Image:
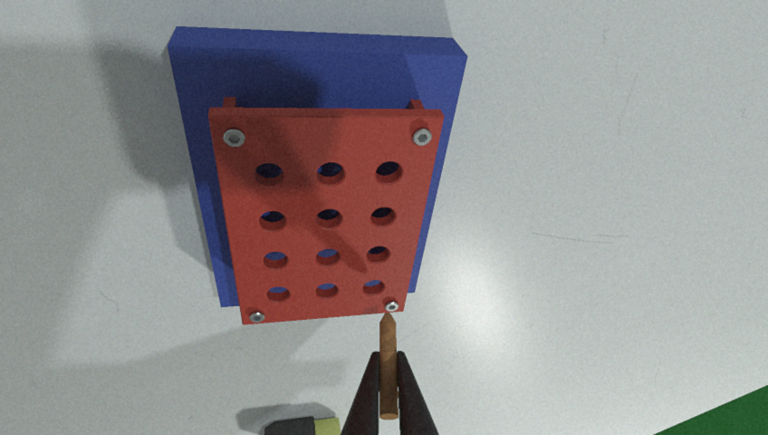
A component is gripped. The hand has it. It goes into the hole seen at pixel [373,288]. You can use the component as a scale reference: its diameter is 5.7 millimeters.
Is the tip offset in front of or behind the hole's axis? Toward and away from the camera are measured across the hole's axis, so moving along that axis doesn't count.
Behind
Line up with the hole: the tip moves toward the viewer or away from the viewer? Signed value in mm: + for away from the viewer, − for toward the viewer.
-5.2
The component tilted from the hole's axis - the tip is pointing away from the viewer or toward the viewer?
Toward
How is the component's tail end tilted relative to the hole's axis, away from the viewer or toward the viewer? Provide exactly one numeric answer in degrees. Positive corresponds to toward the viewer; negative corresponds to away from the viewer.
-5
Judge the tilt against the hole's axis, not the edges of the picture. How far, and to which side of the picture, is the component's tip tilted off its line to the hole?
11° to the right
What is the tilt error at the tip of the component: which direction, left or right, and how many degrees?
Right, 11°
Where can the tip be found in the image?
[387, 314]
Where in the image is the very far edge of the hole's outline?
[375, 294]
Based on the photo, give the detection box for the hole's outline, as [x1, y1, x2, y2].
[363, 280, 384, 295]
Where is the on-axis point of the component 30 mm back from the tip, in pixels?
[388, 402]
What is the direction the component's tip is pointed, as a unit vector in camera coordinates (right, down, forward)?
[-0.01, -0.75, 0.67]
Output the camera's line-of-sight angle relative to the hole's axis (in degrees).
51 deg
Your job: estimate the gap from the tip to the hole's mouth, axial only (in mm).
8.5 mm
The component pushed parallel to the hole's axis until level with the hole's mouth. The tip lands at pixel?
[383, 295]
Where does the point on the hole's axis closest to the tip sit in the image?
[377, 307]
